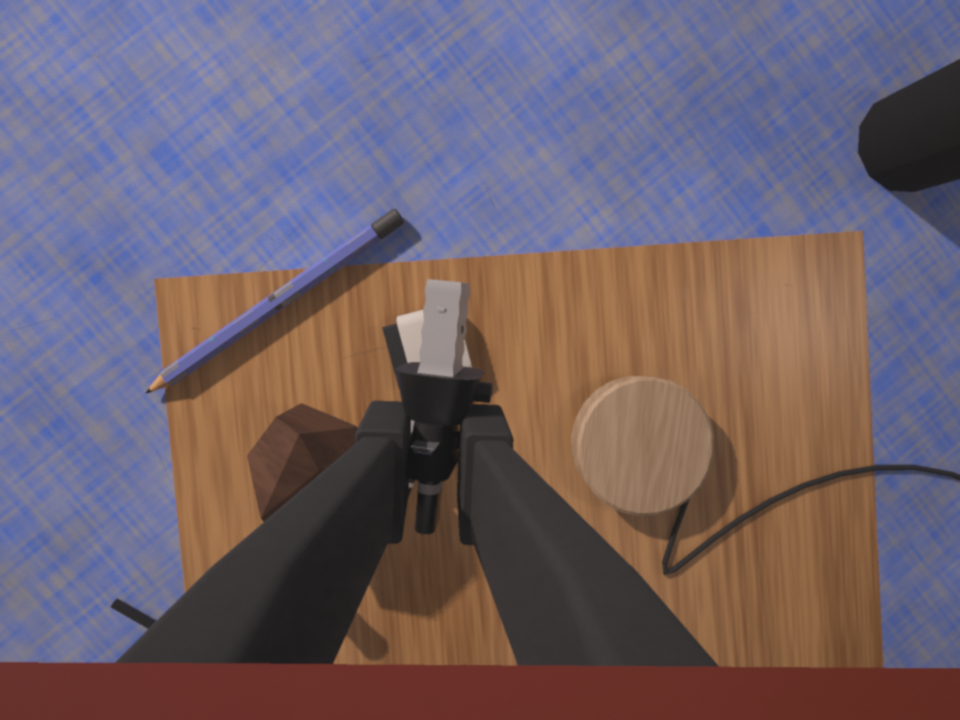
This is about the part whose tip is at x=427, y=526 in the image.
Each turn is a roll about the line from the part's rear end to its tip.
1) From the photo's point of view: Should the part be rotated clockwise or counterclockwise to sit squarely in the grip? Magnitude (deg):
counterclockwise, 10 degrees

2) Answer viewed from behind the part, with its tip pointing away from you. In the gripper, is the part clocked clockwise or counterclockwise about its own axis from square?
clockwise

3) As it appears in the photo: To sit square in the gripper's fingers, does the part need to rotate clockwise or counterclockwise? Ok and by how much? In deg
counterclockwise, 10 degrees

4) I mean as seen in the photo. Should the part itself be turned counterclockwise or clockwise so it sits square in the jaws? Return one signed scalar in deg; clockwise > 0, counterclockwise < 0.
-10
